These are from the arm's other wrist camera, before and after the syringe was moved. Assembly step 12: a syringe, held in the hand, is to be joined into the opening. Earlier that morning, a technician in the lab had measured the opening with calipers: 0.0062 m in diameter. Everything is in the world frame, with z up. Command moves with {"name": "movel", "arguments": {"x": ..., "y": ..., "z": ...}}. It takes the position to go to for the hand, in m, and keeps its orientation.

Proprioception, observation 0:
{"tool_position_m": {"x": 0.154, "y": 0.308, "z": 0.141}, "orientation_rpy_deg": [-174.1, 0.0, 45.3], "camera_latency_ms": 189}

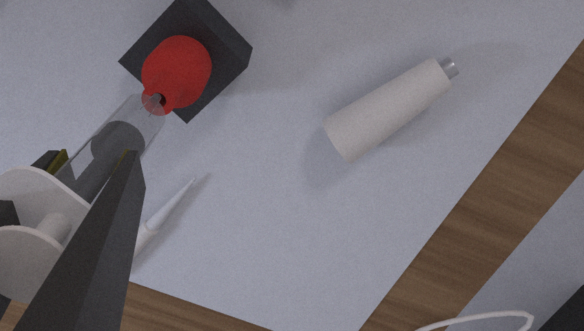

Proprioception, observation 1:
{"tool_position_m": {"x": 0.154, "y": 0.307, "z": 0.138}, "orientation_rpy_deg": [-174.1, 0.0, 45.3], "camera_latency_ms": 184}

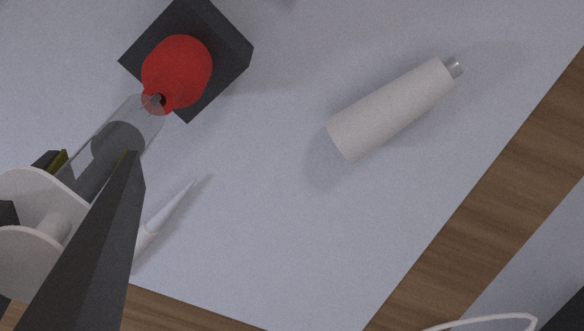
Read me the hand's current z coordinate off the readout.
0.138
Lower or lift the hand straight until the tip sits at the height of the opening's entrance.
{"name": "movel", "arguments": {"x": 0.154, "y": 0.307, "z": 0.137}}
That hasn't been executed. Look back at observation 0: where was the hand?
{"x": 0.154, "y": 0.308, "z": 0.141}
